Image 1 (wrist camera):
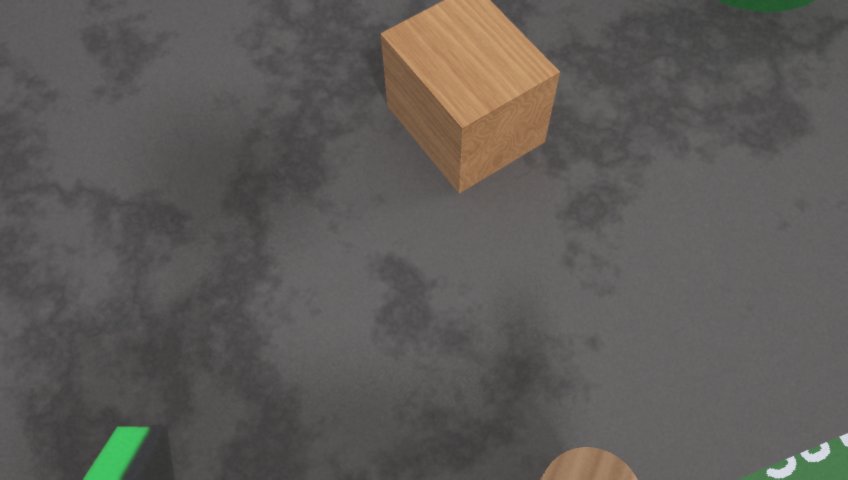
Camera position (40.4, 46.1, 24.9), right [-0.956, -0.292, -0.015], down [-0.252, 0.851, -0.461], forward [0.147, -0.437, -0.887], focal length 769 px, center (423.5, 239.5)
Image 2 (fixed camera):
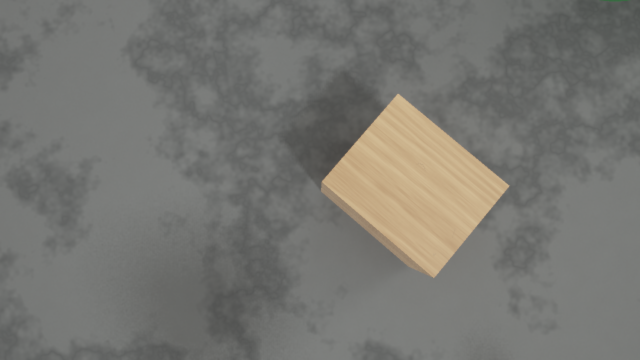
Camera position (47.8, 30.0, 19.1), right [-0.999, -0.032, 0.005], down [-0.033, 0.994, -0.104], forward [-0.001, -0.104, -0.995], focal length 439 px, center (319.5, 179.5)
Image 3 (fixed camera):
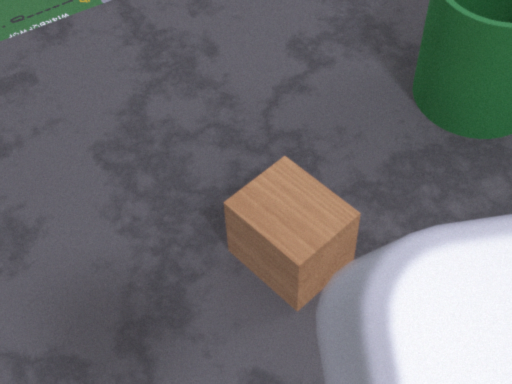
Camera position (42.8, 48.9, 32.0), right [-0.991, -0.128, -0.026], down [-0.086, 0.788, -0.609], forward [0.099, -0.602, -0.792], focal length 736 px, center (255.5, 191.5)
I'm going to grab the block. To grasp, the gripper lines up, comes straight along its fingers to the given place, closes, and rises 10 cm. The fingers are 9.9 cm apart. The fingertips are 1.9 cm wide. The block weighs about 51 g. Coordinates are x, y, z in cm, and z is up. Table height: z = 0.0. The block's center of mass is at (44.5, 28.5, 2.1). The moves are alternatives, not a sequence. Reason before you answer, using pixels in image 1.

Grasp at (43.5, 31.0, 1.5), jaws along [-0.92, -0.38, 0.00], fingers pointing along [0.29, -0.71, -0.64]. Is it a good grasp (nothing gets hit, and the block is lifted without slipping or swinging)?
Open fingertips: (337, 173) and (609, 148)
Their height above the table: 1.5 cm
Way in: clear.
The fingers overlap it by 1.2 cm from their tips.
They meet a corner or a slope.
That's too steep for friction to hold.
Answer: No.

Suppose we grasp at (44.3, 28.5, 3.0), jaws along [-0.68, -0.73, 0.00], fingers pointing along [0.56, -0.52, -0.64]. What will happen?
Open fingertips: (351, 134) and (585, 24)
Their height above the table: 3.0 cm
Way in: clear.
The fingers overlap it by 2.7 cm from their tips.
Width at the pads: 4.2 cm
Once gripped, the pads press on it head-on.
Weight: about 51 g
Center of mass: (466, 90)
The pads can hold that.
Answer: It's held firmly, and lifts cleanly.

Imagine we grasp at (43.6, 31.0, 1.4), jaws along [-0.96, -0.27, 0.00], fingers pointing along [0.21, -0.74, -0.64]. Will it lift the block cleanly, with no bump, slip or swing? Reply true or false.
Open fingertips: (334, 159) and (606, 162)
Their height above the table: 1.4 cm
Way in: clear.
The fingers overlap it by 1.4 cm from their tips.
They meet a corner or a slope.
That's too steep for friction to hold.
Answer: false
